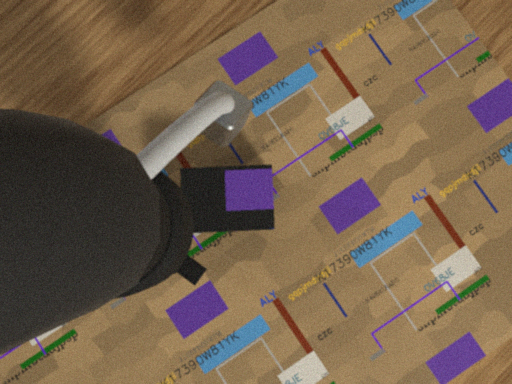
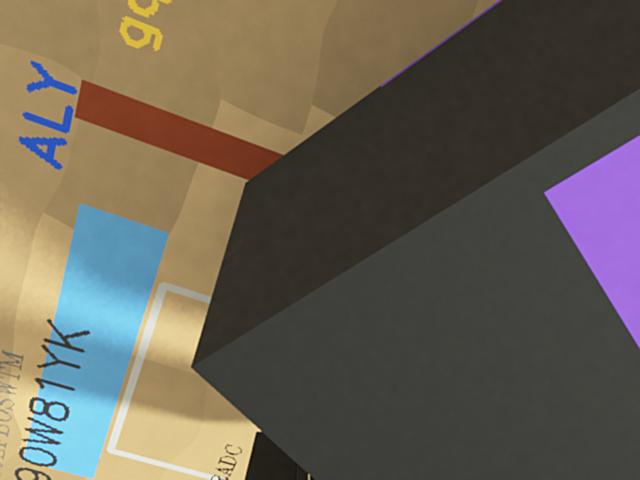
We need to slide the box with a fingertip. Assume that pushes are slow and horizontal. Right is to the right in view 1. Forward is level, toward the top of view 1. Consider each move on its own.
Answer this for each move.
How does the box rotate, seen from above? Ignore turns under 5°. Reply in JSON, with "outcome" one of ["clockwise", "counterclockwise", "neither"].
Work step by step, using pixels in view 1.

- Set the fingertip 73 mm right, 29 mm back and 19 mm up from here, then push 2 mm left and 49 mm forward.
Center of mass: (228, 200)
Path: (250, 268) to (247, 204)
Looking along the push, its line passes 15 mm right of the center of mass.
Pushing on the right turns it counterclockwise.
Answer: {"outcome": "counterclockwise"}

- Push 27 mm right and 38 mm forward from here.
Center of mass: (228, 200)
Path: (160, 231) to (195, 184)
Looking along the push, its line passes 31 mm left of the center of mass.
Pushing on the left turns it clockwise.
Answer: {"outcome": "clockwise"}

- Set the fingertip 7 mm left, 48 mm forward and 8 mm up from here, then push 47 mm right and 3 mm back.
Center of mass: (228, 200)
Path: (151, 170) to (211, 174)
Looking along the push, its line passes 20 mm left of the center of mass.
Pushing on the left turns it clockwise.
Answer: {"outcome": "clockwise"}

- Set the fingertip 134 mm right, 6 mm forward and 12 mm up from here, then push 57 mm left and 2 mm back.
Center of mass: (228, 200)
Path: (329, 222) to (255, 226)
Looking along the push, its line passes 21 mm left of the center of mass.
Pushing on the left turns it clockwise.
Answer: {"outcome": "clockwise"}

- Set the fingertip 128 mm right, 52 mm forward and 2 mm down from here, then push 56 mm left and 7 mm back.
Center of mass: (228, 200)
Path: (318, 167) to (249, 175)
Looking along the push, its line passes 19 mm right of the center of mass.
Pushing on the right turns it counterclockwise.
Answer: {"outcome": "counterclockwise"}

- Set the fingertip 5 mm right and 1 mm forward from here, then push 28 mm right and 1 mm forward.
Center of mass: (228, 200)
Path: (167, 229) to (202, 228)
Looking along the push, its line passes 21 mm right of the center of mass.
Pushing on the right turns it counterclockwise.
Answer: {"outcome": "counterclockwise"}
